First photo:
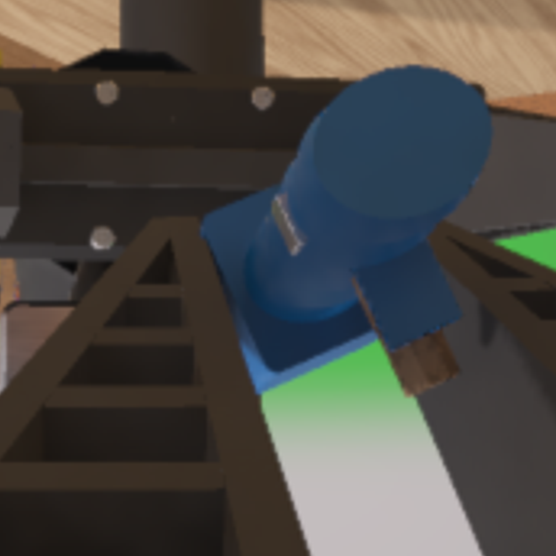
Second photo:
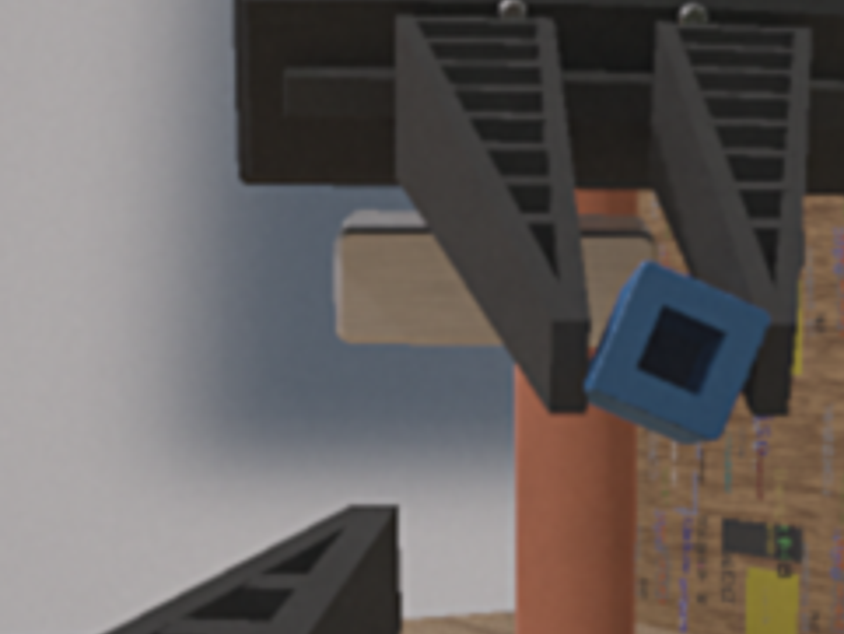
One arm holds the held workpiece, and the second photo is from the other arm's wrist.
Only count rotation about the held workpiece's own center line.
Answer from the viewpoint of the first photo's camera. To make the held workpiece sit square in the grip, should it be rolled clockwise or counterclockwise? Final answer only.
Clockwise
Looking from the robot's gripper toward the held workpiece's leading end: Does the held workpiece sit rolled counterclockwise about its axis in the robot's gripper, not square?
Yes
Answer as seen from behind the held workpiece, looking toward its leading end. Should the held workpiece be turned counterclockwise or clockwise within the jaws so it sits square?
Clockwise
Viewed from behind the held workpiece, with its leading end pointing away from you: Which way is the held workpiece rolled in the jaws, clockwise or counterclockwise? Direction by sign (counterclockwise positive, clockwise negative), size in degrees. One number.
23
